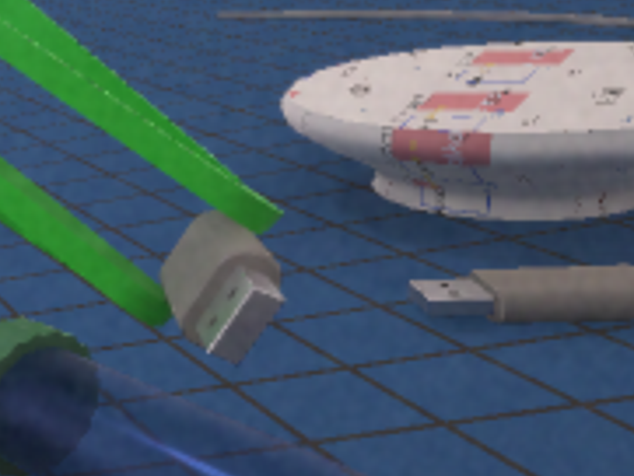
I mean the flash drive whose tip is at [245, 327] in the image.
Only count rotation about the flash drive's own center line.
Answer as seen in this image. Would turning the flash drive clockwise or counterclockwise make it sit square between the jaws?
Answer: clockwise
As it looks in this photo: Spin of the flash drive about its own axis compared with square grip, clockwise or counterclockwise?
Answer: counterclockwise
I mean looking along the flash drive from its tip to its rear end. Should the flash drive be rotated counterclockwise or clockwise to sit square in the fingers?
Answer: clockwise
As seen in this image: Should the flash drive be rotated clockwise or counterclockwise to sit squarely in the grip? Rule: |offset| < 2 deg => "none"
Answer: clockwise
